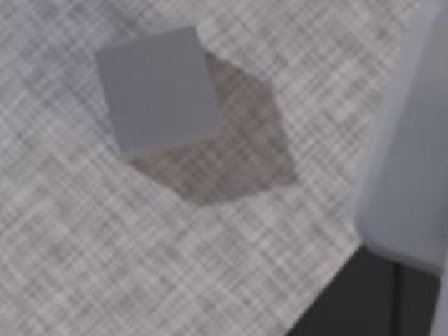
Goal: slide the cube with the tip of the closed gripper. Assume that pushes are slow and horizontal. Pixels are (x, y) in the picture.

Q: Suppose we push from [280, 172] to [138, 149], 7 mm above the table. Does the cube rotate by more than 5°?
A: Yes.

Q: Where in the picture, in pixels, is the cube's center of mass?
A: [158, 95]

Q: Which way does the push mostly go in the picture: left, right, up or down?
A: left
